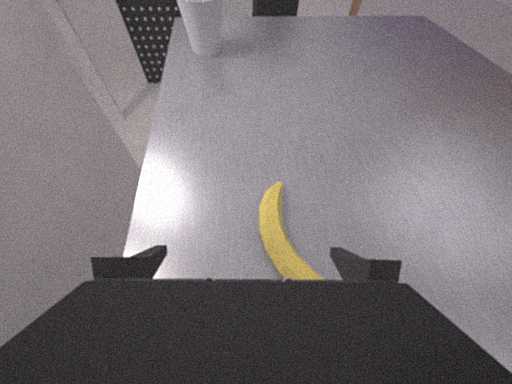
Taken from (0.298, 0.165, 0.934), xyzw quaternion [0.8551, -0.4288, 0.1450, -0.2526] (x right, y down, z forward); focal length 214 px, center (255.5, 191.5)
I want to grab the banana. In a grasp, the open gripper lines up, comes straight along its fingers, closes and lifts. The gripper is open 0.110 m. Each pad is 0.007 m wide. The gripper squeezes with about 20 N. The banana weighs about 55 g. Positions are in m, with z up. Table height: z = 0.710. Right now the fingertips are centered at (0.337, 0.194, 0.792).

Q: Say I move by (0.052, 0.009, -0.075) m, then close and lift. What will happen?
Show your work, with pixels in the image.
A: Open fingertips: (220, 229) and (320, 231)
Their height above the table: 0.008 m
Way in: clear.
The fingers overlap it by 0.025 m from their tips.
Width at the pads: 0.033 m
Once gripped, the pads press on it about 10° from head-on.
Weight: about 55 g
Center of mass: (285, 241)
The pads can hold that.
Answer: It's held firmly, and lifts cleanly.

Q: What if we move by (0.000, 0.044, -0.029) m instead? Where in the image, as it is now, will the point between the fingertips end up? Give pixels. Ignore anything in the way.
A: (207, 230)

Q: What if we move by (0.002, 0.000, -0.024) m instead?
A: (251, 257)

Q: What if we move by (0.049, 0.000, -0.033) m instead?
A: (281, 220)

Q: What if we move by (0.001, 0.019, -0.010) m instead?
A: (230, 238)
